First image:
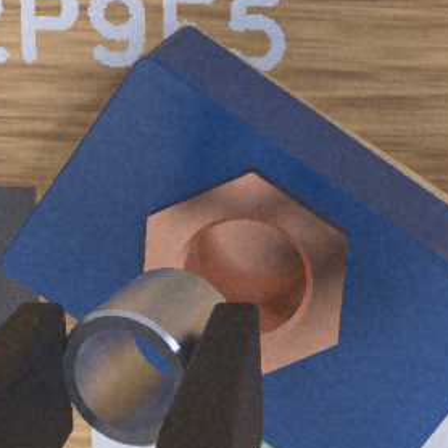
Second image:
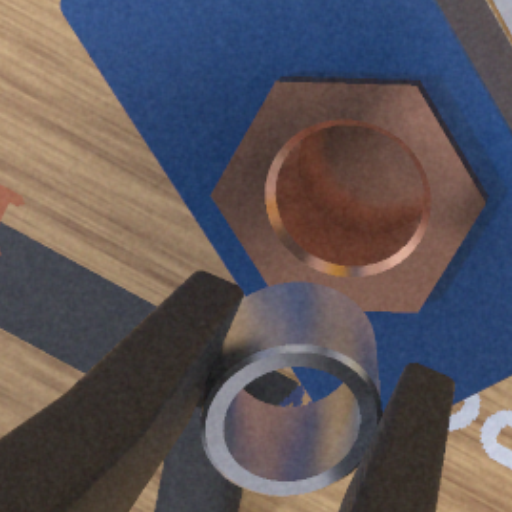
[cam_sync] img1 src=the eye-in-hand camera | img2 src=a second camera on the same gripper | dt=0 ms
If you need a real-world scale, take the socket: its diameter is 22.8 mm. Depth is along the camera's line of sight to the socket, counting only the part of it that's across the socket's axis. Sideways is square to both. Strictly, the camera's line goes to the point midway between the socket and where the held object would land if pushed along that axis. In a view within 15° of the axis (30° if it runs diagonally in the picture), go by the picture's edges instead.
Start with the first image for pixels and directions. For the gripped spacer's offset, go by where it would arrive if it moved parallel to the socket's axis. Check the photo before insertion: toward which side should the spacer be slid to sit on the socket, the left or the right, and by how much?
The right, 6.4 mm
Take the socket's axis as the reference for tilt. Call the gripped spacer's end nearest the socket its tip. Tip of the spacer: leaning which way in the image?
Right
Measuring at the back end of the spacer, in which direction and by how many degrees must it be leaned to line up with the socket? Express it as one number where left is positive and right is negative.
-13.5°
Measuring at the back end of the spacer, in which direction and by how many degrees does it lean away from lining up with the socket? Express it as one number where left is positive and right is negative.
+13.5°
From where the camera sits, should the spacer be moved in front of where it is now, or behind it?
behind
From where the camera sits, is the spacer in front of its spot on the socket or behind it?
in front
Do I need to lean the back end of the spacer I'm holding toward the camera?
Yes.
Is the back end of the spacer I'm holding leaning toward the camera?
No.
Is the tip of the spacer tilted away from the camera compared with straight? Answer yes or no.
no
